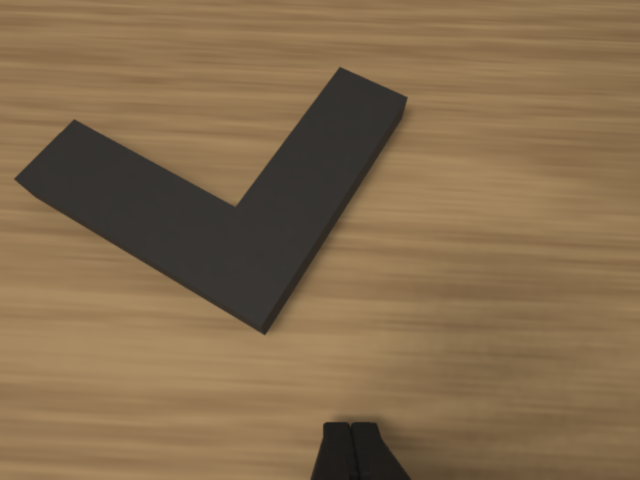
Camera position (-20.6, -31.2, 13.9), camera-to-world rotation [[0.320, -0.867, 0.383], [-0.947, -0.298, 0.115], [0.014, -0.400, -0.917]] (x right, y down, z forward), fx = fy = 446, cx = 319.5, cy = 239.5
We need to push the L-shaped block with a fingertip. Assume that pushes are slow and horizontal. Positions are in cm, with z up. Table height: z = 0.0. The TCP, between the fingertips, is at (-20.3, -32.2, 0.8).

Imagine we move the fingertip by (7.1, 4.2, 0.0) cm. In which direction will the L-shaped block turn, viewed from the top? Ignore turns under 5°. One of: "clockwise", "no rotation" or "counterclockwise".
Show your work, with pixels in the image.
The push goes from (350, 436) to (292, 179).
In the image, it goes mostly up.
The center of mass is at (234, 194).
The push's line passes right of the center of mass.
Pushing up, right of the center of mass, turns it counterclockwise.
Answer: counterclockwise

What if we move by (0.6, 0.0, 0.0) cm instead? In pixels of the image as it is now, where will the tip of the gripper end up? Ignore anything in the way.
(356, 412)

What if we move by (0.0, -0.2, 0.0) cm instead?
(355, 438)

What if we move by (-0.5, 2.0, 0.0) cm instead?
(275, 431)
